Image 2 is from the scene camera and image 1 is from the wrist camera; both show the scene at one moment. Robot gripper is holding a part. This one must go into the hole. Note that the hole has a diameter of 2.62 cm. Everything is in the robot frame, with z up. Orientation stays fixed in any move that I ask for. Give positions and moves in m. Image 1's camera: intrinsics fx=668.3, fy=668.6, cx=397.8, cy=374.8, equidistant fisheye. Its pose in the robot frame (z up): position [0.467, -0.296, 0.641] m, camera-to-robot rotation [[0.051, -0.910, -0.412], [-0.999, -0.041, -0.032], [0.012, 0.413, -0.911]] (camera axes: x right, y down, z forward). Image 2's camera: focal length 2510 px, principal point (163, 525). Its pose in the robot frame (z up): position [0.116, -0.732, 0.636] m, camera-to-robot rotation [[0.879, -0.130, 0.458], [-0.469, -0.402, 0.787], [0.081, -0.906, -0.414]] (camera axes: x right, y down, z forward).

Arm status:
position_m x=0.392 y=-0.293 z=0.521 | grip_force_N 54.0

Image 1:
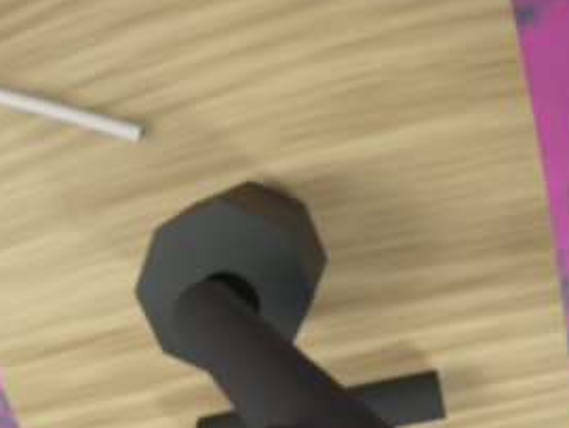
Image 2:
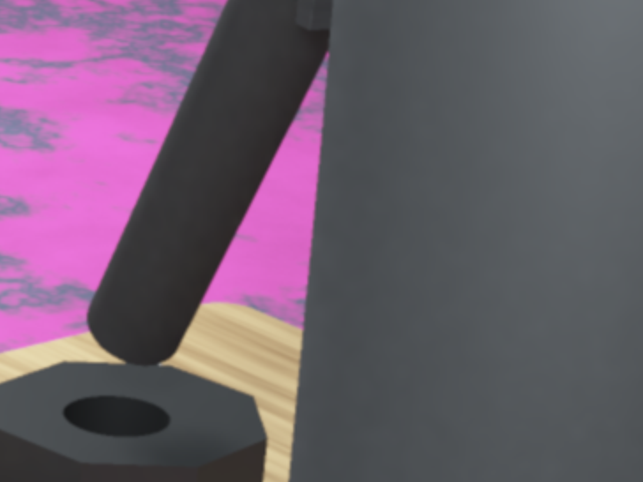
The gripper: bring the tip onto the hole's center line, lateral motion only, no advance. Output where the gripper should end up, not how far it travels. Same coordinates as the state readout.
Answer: x=0.388 y=-0.295 z=0.521
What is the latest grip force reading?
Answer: 54.0 N
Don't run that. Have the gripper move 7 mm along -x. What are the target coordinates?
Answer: x=0.385 y=-0.293 z=0.521
